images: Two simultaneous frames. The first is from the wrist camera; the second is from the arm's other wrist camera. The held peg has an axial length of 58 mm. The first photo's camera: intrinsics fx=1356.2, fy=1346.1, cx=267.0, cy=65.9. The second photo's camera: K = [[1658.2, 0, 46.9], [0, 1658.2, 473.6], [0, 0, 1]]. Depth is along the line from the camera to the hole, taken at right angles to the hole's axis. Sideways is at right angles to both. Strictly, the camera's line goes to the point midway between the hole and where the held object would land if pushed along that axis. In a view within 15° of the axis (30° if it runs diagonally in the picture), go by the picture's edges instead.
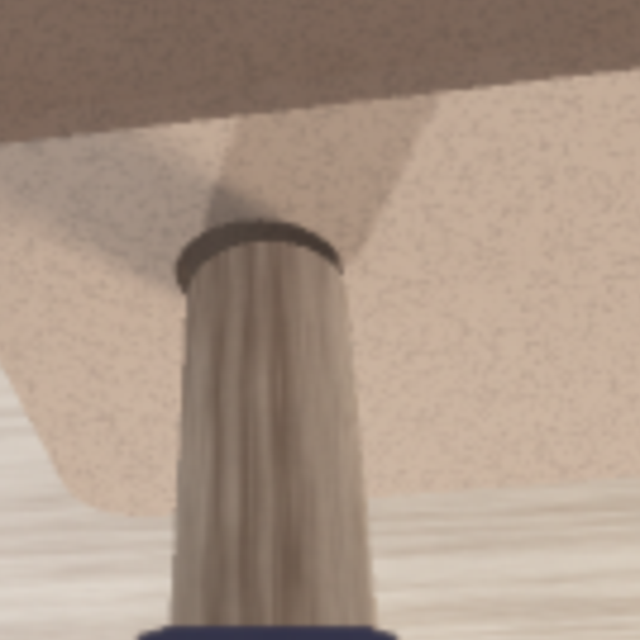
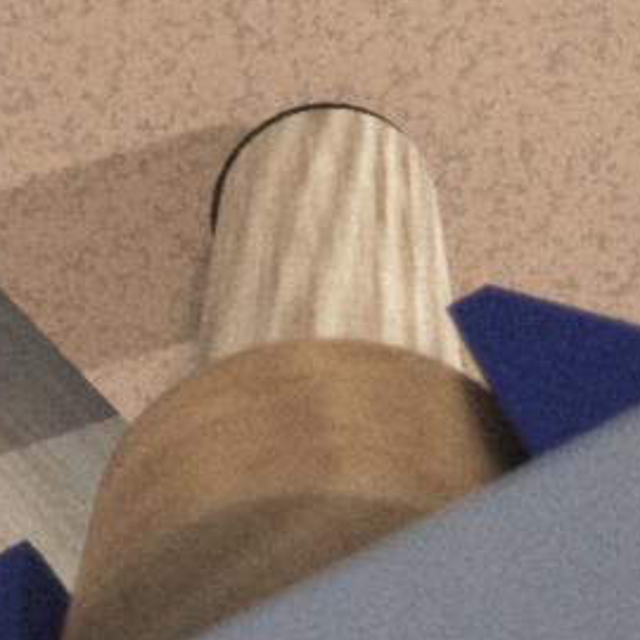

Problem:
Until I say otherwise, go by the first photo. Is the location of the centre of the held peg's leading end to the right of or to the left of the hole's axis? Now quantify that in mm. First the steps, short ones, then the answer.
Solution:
Leading end at (266,287), hole at (258,273)
Gap along the axis ≈ 1.1 mm
Pushed straight in, it lands at (266,278)
Its miss has a component of 7.9 px right
Scale that way ≈ 10.56 px/mm
Offset = 7.9 / 10.56 = 0.7 mm
So: 0.7 mm right
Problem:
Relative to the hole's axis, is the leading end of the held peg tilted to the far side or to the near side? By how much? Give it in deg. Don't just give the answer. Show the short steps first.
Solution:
If it were straight, the held peg would be seen about 52° from end-on
It's seen about 43° from end-on
Its rear end leans 52 - 43 = 9° to the near side, so its leading end points to the far side
So: 9 deg to the far side
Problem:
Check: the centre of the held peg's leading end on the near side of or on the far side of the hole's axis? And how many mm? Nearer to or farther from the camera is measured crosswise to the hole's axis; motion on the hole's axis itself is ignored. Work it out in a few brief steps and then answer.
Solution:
The first photo: leading end at (266,287), hole at (258,273)
The second photo: leading end at (327,202), hole at (320,211)
Let g be the gap along the axis, d the offset away from the first photo's camera, and s the offset to the right in the first photo
s ≈ 0.8 mm
In the first photo it looks 1.3 mm out along the axis: 0.79 g + 0.62 d = 1.3
In the second photo it looks 0.7 mm across the axis (right is positive): 1.0 d - 0.06 s = 0.7
Solving: g = 1.1 mm, d = 0.7 mm
So: 0.7 mm to the far side
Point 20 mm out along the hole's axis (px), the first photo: (257,462)
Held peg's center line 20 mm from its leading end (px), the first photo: (270,454)
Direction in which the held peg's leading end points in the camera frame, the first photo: [-0.01, -0.55, 0.83]
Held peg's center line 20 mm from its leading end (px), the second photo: (326,321)
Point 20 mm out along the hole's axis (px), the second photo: (368,310)
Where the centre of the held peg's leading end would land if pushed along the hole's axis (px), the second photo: (324,197)
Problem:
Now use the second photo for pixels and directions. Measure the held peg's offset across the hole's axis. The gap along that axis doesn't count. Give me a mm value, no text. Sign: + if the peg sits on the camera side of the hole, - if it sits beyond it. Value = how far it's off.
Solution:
0.8
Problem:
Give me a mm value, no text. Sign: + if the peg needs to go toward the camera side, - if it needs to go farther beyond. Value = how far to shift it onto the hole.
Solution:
-0.8
